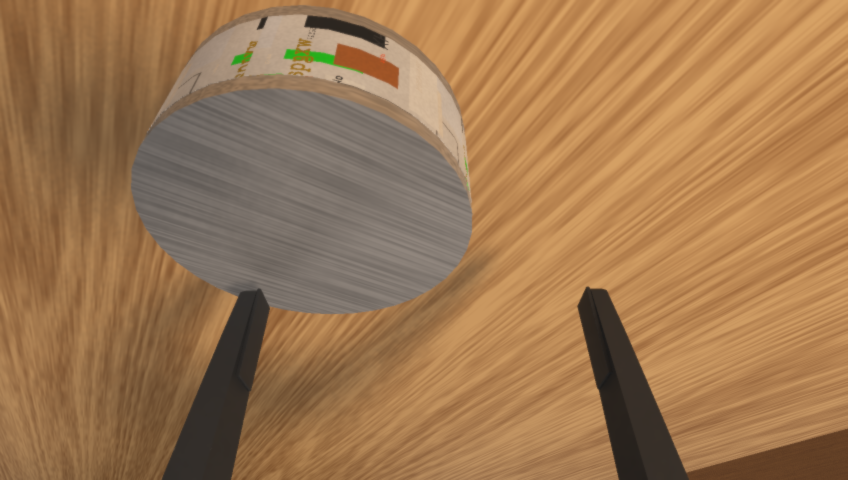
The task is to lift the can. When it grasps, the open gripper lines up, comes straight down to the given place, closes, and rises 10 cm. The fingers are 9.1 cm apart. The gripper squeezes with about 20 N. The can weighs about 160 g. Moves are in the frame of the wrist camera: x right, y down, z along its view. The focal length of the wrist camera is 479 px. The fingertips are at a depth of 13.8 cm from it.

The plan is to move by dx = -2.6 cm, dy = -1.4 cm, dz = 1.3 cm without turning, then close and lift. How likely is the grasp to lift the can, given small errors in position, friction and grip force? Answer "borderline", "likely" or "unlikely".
borderline

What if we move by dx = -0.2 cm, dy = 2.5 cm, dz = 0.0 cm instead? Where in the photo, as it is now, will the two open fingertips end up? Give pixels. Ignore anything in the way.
(258, 385) and (574, 383)

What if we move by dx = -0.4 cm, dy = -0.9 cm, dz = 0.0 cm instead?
(252, 268) and (568, 266)

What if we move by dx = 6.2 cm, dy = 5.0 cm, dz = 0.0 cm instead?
(479, 471) and (794, 469)
